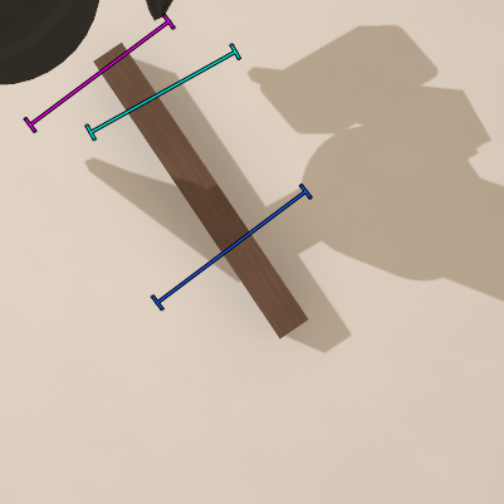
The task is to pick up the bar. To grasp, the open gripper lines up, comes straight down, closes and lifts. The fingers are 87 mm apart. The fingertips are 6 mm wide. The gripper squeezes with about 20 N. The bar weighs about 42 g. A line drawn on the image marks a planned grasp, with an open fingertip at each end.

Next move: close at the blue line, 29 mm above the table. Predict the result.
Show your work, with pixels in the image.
Open fingertips: [157, 302] and [305, 191]
Way in: clear.
Between the pads: nothing. They close 3 mm short of it.
Answer: The fingers miss it, and close on air.
